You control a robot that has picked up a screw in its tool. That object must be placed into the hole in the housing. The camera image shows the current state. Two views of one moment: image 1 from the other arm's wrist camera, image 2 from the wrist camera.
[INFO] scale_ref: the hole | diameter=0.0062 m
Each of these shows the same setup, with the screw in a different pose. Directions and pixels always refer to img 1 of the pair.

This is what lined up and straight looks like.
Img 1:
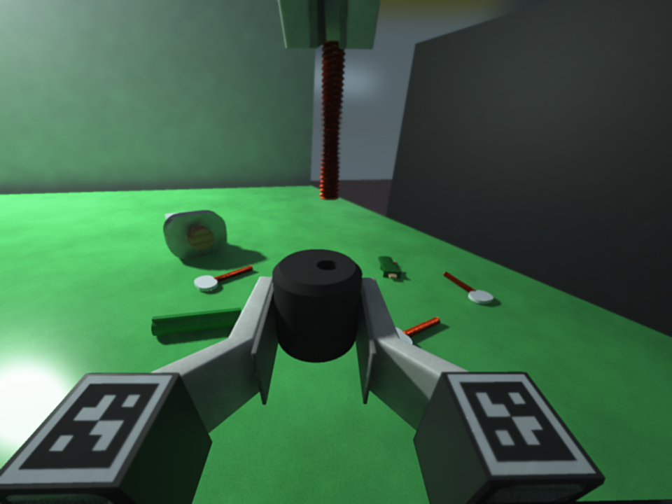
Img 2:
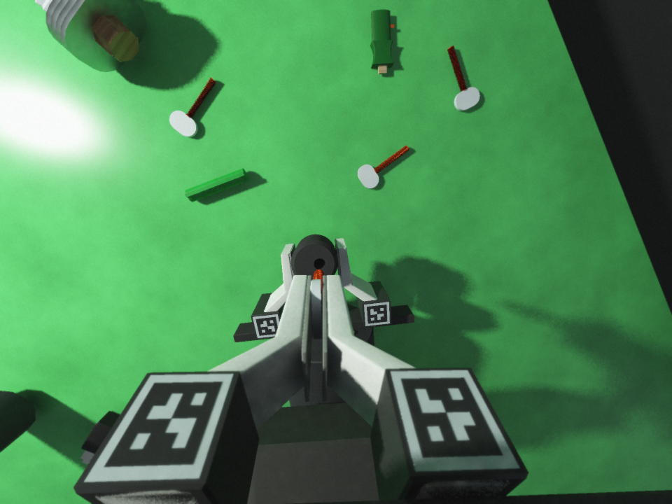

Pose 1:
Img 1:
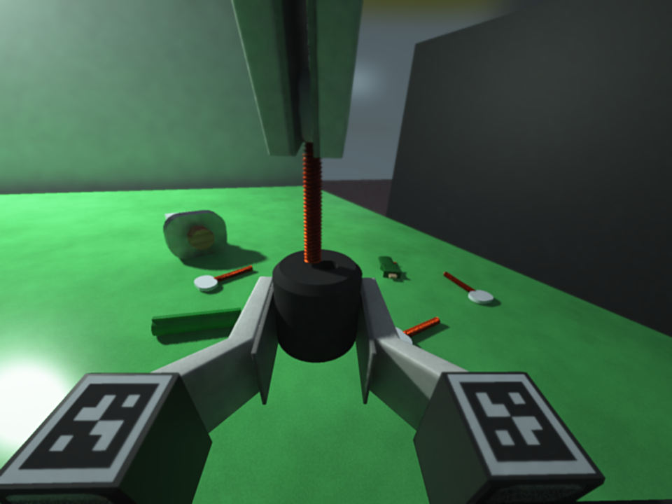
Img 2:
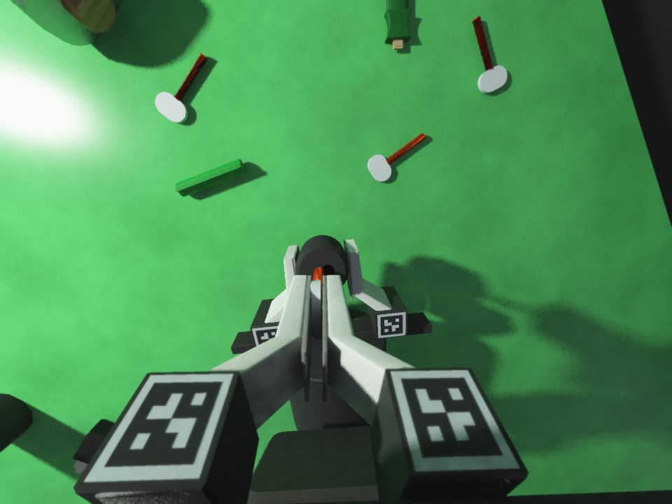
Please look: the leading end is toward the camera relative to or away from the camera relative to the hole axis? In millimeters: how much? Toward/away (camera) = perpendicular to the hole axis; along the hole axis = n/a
Away, 0.5 mm
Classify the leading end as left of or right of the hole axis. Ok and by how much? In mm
Left, 4.1 mm
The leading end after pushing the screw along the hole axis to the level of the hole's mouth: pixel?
[313, 264]
